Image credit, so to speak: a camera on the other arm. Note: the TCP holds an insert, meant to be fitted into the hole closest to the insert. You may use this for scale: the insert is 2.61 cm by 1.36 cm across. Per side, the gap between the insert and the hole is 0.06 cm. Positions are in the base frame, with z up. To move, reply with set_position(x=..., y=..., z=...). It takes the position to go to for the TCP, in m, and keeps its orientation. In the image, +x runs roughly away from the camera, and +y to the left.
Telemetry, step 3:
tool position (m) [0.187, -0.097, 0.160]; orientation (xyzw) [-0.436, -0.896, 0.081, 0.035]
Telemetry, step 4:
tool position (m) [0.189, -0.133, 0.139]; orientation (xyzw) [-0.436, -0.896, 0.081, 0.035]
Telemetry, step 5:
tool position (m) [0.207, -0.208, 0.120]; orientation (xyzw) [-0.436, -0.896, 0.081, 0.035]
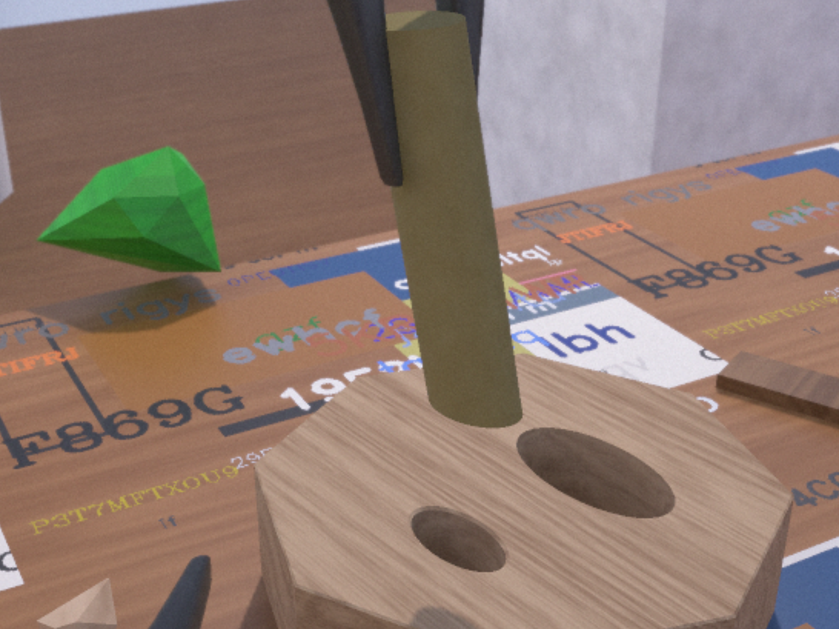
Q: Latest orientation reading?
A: [-0.436, -0.896, 0.081, 0.035]

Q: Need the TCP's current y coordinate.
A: -0.208
